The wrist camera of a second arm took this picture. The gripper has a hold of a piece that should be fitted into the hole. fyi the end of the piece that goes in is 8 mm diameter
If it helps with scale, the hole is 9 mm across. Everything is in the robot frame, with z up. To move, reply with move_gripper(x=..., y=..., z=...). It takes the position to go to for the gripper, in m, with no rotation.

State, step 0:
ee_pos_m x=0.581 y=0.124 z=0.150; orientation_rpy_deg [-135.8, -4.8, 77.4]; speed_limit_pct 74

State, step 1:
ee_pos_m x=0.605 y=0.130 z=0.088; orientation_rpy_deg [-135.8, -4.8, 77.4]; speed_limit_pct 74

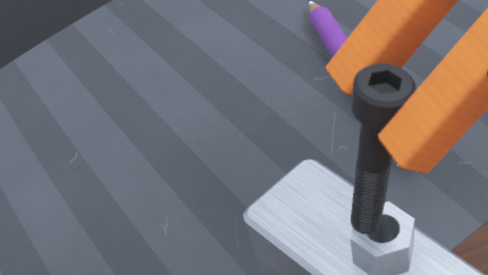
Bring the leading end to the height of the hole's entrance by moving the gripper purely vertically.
move_gripper(x=0.605, y=0.130, z=0.087)
